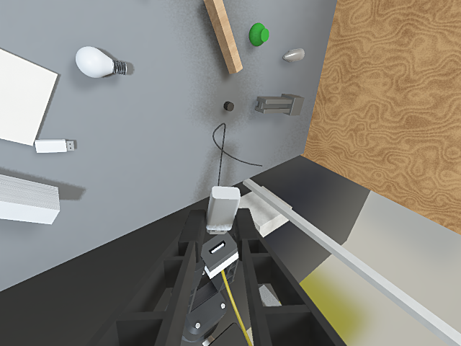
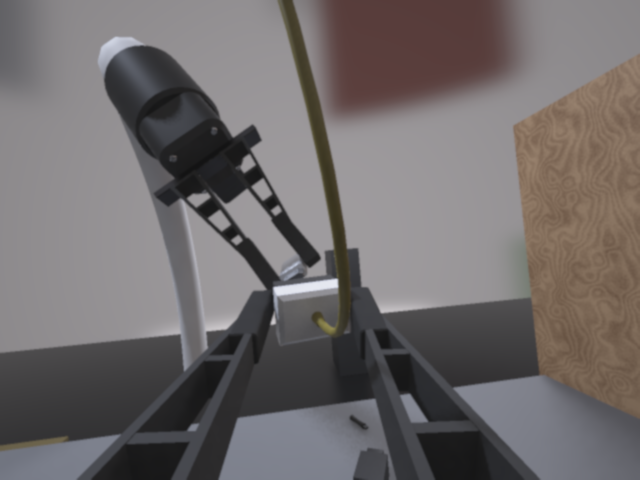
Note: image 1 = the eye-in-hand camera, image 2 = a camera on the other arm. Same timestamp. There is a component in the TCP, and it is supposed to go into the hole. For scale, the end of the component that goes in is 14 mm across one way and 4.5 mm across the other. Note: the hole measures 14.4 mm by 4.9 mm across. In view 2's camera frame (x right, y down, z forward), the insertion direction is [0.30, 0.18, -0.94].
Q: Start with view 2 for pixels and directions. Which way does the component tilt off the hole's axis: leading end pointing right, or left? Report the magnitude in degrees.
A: Left, 13 degrees

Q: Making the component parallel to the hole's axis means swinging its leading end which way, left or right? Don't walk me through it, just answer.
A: Right

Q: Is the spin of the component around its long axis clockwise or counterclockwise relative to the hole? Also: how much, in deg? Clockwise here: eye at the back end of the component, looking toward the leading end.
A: Clockwise, 32 degrees

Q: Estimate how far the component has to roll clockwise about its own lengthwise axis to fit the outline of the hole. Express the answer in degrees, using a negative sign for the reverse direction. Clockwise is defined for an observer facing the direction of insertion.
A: -32

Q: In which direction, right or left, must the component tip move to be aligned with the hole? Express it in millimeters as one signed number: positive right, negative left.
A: -1.3

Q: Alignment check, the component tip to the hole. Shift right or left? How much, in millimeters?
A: Left, 1.3 mm

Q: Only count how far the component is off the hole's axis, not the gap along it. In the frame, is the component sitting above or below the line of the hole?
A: Below

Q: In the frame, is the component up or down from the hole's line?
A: It's down from the line in the frame.

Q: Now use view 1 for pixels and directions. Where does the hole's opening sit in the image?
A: (217, 247)

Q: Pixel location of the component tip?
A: (216, 231)

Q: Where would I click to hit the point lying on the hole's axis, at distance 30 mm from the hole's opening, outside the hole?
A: (215, 232)

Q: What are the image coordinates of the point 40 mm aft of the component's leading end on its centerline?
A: (226, 193)

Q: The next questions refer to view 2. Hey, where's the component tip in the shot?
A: (293, 279)

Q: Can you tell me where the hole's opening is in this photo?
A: (303, 296)

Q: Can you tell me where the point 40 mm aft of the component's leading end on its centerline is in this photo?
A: (294, 262)

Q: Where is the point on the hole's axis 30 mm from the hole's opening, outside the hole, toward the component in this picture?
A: (290, 277)

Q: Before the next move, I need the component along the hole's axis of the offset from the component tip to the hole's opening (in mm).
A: 28.6 mm

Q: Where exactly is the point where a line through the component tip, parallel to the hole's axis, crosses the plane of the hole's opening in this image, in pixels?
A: (305, 297)

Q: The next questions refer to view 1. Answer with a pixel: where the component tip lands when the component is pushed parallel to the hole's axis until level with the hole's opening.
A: (218, 245)

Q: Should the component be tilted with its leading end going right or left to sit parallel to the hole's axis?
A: Right

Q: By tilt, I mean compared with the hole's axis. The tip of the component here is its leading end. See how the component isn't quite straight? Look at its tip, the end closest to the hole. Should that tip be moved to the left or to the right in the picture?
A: Right
